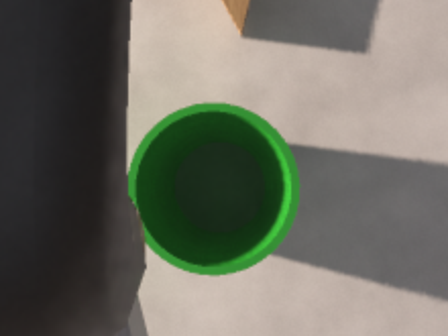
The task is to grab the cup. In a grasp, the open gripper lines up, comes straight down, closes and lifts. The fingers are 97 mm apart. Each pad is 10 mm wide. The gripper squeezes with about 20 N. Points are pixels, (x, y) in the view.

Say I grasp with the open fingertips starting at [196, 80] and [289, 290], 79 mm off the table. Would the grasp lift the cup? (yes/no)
yes
